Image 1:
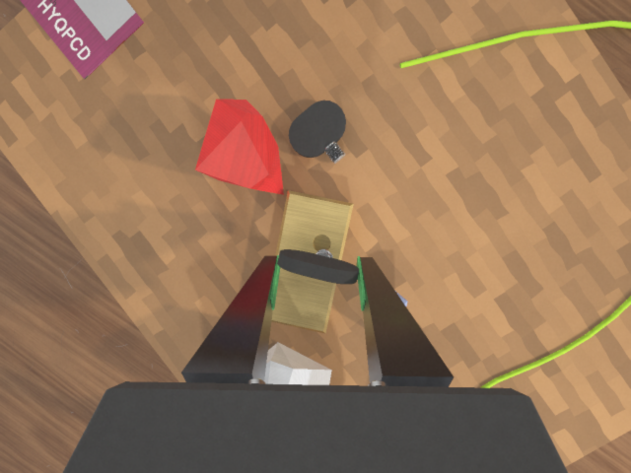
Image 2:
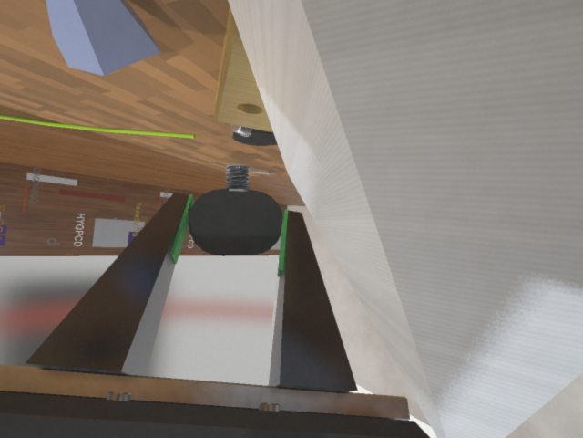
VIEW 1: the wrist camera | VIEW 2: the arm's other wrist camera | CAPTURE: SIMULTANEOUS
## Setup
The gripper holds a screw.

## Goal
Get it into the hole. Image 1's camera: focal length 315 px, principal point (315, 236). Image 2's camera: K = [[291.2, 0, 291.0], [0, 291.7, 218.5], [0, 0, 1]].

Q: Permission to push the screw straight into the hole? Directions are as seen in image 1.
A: Not yet. Tilt the screw's tail end 5° to the right, pivoting on its leading end. Shift the screw 2 mm to the left and 5 mm toward the top of the picture. Then push it straight in.
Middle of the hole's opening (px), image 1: (321, 243)
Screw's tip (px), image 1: (324, 258)
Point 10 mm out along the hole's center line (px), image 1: (321, 245)
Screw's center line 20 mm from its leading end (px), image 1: (318, 264)
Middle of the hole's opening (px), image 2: (250, 108)
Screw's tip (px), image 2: (238, 165)
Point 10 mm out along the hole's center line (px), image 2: (247, 132)
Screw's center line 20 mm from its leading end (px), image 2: (237, 215)
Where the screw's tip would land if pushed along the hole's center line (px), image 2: (244, 103)
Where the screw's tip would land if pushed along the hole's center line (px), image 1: (325, 251)
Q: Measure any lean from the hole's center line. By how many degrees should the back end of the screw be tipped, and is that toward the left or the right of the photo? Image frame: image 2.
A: 5°, toward the left.
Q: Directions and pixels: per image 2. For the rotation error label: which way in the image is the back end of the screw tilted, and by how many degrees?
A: Right, 5°
